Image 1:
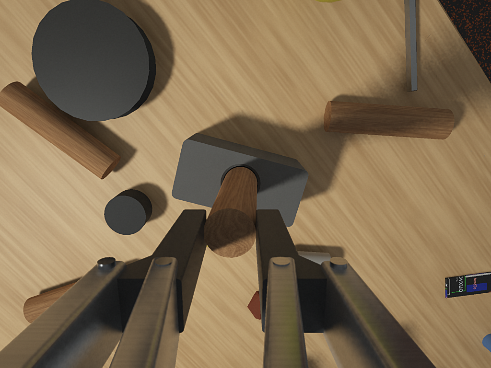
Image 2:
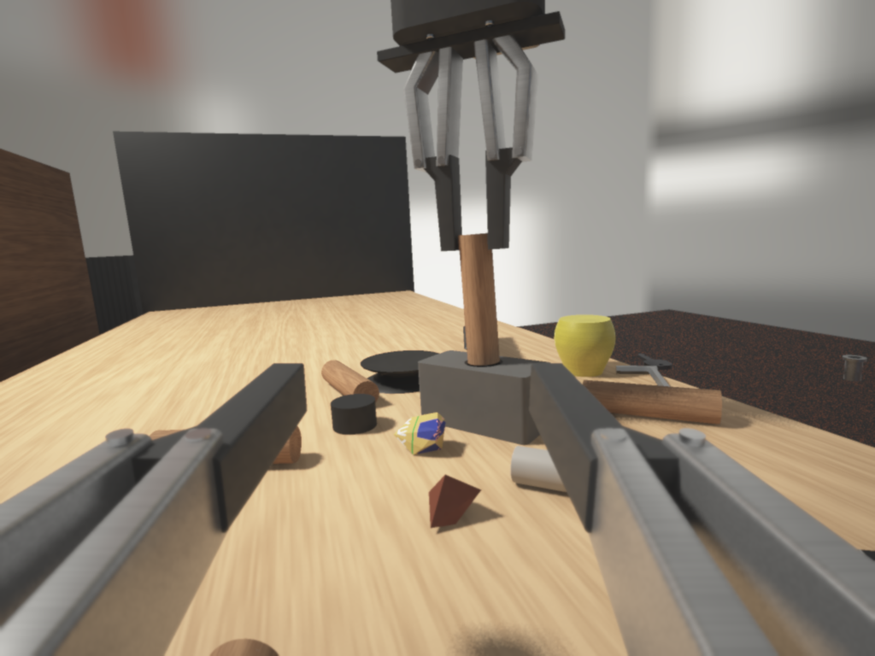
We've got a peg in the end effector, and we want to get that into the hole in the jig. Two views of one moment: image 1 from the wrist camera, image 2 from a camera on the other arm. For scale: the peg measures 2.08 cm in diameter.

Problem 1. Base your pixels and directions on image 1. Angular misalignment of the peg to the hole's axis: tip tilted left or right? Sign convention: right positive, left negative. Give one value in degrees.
2

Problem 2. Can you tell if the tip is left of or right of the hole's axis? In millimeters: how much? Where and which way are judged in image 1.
0 mm
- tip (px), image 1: (240, 183)
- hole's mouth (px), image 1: (240, 183)
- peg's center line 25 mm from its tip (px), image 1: (238, 194)
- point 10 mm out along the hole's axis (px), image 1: (240, 187)
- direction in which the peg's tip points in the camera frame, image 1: [0.04, -0.25, 0.97]
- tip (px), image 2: (483, 361)
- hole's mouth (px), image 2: (483, 362)
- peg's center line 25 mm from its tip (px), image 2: (481, 323)
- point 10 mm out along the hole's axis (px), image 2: (483, 347)
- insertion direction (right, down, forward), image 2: [0.05, 0.98, 0.18]
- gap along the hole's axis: 1 mm
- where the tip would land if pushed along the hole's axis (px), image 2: (483, 361)
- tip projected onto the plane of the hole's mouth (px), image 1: (240, 183)

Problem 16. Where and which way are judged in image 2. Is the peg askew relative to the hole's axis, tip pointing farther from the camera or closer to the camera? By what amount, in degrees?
0°

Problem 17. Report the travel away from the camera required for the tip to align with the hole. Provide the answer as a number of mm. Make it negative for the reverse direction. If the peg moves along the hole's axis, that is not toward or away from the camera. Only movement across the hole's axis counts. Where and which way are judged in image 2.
0

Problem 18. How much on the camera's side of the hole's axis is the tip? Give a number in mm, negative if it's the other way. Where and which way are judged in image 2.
0

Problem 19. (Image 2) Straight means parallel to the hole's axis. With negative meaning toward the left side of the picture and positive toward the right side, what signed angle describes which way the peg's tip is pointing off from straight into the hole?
+2°

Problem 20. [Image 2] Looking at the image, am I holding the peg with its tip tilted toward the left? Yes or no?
No
